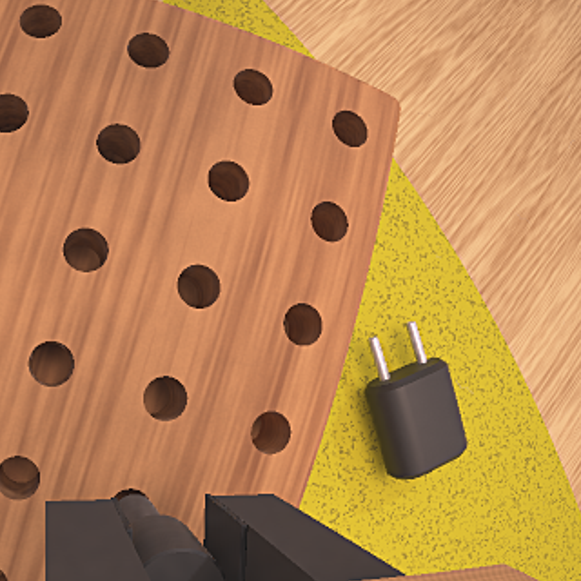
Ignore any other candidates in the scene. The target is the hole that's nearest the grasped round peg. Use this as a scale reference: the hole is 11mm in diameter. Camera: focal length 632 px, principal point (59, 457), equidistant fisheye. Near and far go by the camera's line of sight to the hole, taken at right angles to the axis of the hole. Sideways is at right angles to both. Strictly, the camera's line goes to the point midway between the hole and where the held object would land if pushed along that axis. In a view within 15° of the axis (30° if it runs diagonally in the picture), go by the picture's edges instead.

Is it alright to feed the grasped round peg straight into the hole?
Yes. It's lined up and straight, so guide it straight in.
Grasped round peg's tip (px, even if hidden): (133, 514)
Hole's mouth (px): (130, 510)
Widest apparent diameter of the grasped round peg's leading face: 32 px
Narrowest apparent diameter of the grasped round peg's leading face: 30 px
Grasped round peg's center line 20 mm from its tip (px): (145, 537)
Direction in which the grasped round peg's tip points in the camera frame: [-0.02, -0.15, 0.99]
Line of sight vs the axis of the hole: 15°
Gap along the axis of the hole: 5 mm
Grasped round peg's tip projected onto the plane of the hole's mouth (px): (130, 509)
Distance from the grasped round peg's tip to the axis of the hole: 0 mm
